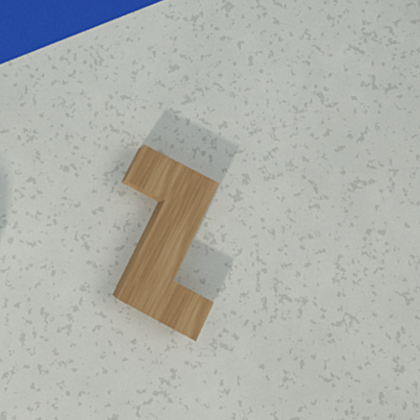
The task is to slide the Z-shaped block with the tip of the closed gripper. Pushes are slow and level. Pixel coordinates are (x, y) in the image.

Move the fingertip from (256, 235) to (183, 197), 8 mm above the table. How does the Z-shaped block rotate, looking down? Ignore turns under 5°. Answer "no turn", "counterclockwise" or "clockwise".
counterclockwise
